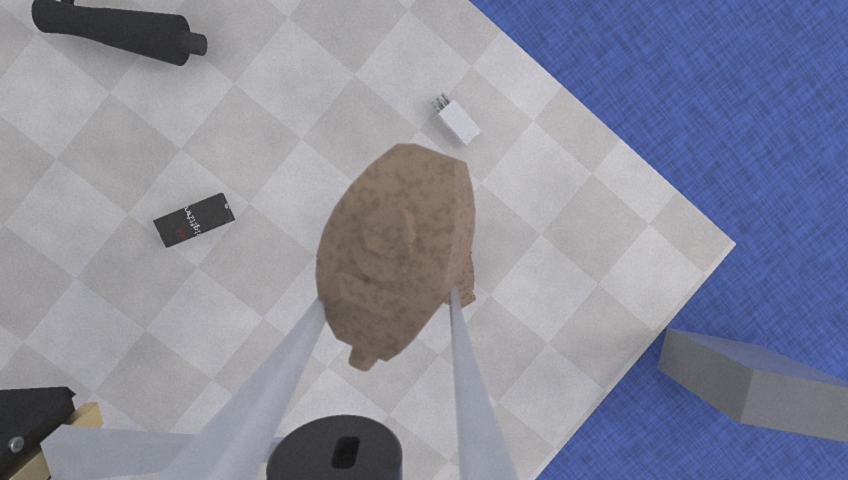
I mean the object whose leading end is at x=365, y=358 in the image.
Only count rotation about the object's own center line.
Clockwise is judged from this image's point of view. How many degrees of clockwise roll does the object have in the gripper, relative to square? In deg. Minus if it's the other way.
16
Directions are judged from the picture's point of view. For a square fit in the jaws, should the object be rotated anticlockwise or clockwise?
Anticlockwise
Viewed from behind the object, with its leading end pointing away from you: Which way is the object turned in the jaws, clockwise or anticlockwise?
Clockwise
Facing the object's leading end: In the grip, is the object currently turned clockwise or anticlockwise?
Anticlockwise
